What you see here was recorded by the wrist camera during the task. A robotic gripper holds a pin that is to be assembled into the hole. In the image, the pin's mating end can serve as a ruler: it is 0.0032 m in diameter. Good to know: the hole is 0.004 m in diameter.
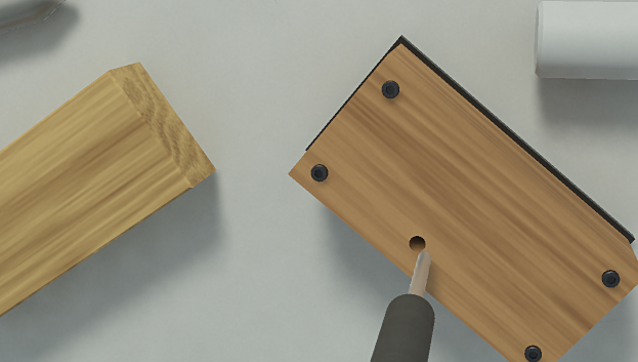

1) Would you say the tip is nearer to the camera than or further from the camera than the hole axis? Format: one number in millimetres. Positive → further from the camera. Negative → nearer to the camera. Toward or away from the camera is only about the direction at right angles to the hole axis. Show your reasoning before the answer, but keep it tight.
Tip at (426, 250), hole at (417, 243)
Gap along the axis ≈ 0.2 mm
Pushed straight in, it lands at (426, 250)
Its miss has a component of 4.0 px further from the camera
Scale that way ≈ 4.02 px/mm
Offset = 4.0 / 4.02 = 1.0 mm
Answer: 1.0

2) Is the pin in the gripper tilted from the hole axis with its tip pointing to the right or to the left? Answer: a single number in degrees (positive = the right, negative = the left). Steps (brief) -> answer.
Tip at (426, 250)
50 mm back along its center line: (401, 351)
If it were straight, that would be at (401, 351)
The difference has a component of 0.0 px to the left
At about 5.8 px/mm, that's 0.0 / 5.8 = 0.0 mm
Its back end leans asin(0.0 / 50) = 0° that way
Answer: 0

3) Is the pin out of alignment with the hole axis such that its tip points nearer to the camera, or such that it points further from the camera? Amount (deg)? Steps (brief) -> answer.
If it were straight, the pin would be seen about 21° from end-on
It's seen about 21° from end-on
Its back end leans 21 - 21 = 0°
Answer: 0 degrees
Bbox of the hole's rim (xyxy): [408, 235, 425, 251]
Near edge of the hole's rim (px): (419, 236)
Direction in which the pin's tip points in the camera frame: [0.13, -0.23, 0.96]
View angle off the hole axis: 21 degrees
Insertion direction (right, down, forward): [0.13, -0.23, 0.96]
